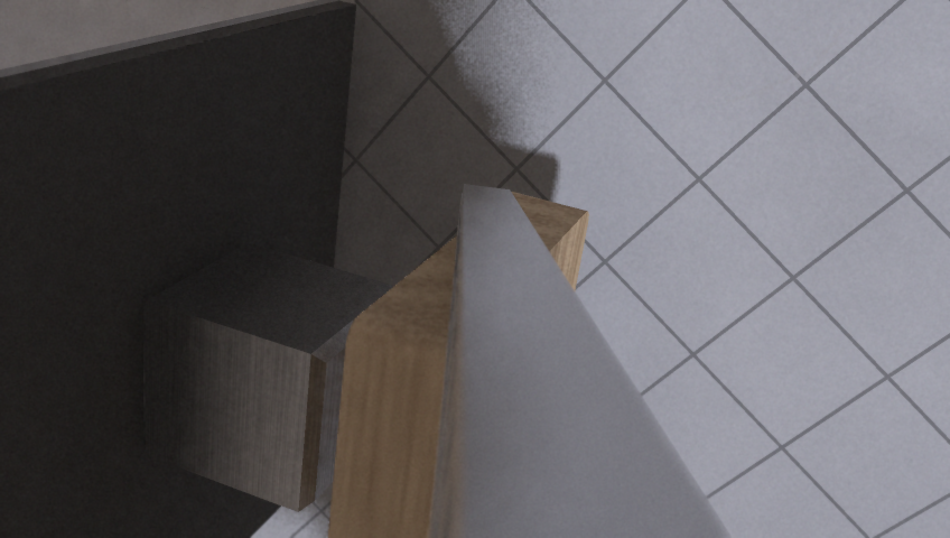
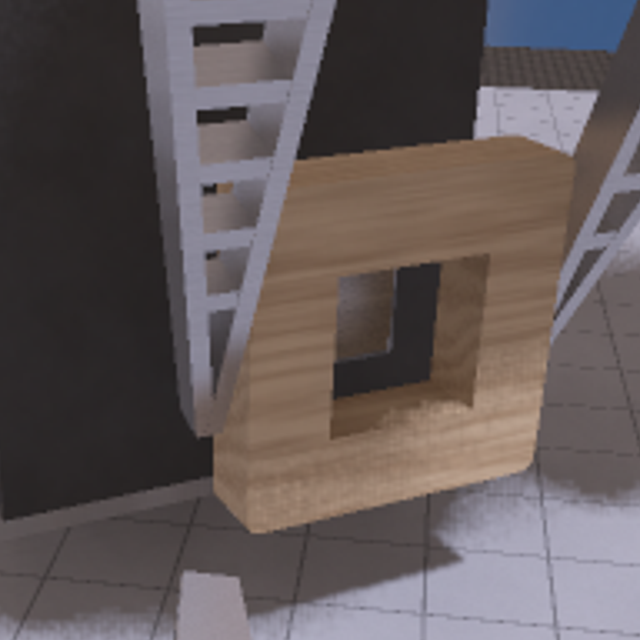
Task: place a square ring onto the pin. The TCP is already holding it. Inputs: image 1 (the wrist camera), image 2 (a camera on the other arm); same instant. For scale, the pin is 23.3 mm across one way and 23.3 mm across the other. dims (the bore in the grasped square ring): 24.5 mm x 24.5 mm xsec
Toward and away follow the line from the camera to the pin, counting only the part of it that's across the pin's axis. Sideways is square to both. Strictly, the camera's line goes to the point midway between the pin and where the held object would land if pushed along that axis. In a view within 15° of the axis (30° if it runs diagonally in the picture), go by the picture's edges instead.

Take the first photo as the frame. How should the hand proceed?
It's lined up and straight, so push it straight on.
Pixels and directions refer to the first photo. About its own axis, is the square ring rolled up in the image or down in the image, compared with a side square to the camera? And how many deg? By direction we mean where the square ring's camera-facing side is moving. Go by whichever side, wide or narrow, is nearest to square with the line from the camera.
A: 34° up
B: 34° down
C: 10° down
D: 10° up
B
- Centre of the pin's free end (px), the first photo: (358, 397)
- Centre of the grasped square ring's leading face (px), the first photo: (421, 420)
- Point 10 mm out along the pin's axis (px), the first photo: (426, 420)
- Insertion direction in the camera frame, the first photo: [-0.92, -0.26, 0.28]
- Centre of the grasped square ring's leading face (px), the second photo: (367, 319)
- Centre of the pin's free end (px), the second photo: (336, 299)
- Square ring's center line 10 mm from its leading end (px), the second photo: (403, 343)
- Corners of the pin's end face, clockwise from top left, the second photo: (280, 244), (398, 227), (388, 349), (275, 370)
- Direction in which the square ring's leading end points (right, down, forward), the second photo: [-0.43, -0.45, 0.78]
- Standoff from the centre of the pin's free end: 9.4 mm
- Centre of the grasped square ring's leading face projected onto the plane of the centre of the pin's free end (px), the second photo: (336, 298)
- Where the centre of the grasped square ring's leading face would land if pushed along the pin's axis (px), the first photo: (357, 398)
